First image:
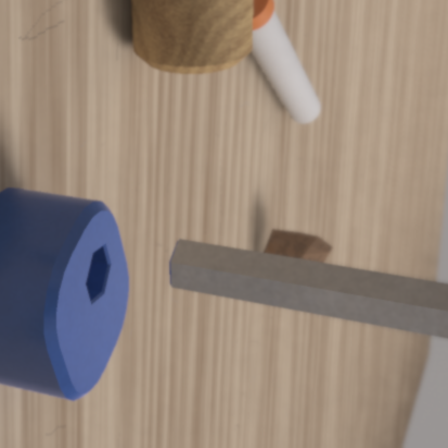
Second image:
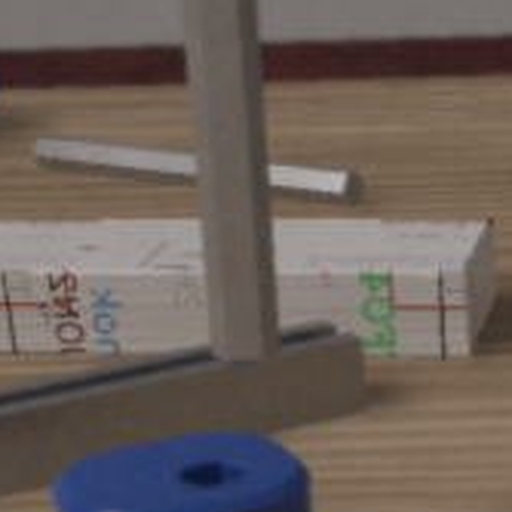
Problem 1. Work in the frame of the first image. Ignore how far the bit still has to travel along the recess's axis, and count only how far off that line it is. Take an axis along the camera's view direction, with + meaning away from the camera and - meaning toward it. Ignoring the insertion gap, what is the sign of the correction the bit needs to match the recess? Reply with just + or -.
+

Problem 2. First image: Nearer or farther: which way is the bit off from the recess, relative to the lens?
Nearer

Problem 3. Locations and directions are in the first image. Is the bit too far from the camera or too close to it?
Too close to the camera, by 3.6 mm.

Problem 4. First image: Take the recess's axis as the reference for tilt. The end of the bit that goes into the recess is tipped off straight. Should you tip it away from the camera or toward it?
toward

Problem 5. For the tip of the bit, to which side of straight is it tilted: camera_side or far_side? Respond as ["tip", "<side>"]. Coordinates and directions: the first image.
["tip", "far_side"]

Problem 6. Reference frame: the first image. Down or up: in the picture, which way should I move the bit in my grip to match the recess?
down

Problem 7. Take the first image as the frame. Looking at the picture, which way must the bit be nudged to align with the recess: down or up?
Down

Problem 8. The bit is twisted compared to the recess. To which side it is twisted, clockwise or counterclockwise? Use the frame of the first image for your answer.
Clockwise

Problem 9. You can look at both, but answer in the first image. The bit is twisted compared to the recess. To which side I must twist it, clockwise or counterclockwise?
Counterclockwise
